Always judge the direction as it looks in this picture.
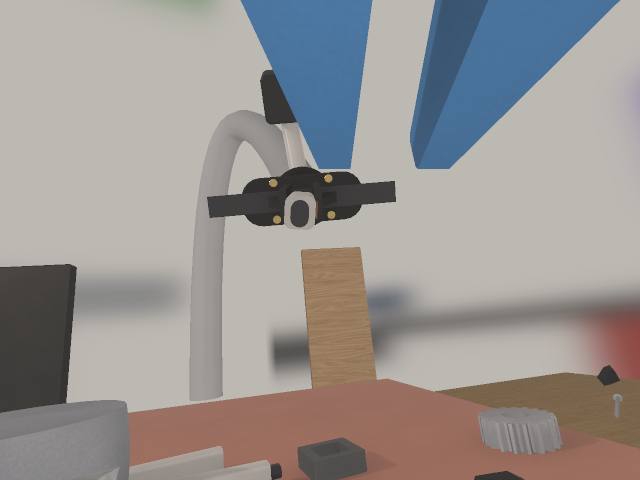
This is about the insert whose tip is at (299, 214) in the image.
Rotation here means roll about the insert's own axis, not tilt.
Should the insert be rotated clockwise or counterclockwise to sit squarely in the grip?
Counterclockwise
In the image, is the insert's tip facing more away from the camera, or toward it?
Toward
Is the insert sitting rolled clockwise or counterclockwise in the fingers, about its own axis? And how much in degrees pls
Clockwise, 8 deg
